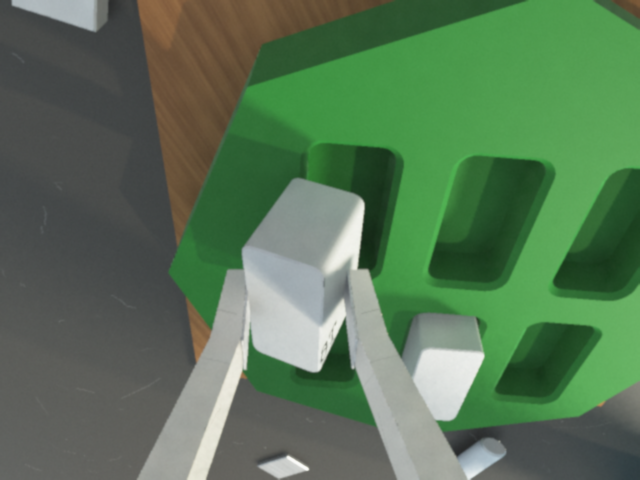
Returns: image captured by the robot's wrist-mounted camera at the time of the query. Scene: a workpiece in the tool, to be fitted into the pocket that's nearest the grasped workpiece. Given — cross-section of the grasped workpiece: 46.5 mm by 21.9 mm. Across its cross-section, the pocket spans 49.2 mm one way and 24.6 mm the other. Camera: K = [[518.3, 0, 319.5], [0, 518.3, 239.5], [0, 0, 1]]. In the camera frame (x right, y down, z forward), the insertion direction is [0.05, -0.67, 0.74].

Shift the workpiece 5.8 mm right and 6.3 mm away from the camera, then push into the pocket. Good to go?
No. That move goes the wrong way. Swing the workpiece's back end 20° right and 3° toward the camera, pivoting on its leading end. Move the workpiece 5.8 mm right and 6.3 mm toward the camera. Then push it straight in.
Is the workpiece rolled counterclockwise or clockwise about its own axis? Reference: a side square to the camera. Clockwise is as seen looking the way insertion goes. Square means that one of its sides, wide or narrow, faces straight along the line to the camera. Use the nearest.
counterclockwise
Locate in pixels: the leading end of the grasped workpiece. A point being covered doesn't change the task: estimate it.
(324, 244)
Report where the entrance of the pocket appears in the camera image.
(345, 218)
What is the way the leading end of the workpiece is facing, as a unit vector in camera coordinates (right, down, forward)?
[0.38, -0.65, 0.65]
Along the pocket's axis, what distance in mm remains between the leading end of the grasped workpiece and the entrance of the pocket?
4.9 mm
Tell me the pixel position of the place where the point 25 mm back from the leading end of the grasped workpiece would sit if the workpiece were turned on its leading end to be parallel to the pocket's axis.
(321, 307)
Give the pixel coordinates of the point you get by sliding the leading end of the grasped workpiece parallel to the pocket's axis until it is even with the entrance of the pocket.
(325, 233)
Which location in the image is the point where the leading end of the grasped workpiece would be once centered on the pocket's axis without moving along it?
(344, 229)
